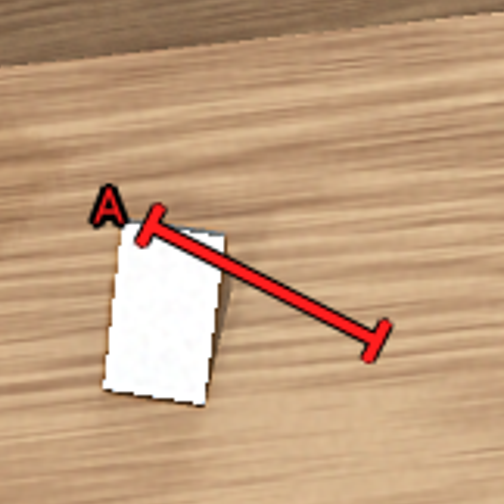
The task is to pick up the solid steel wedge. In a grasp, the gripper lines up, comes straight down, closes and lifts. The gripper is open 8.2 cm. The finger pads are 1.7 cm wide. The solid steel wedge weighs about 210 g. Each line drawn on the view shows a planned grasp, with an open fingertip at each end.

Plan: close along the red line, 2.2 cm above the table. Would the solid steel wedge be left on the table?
Yes.
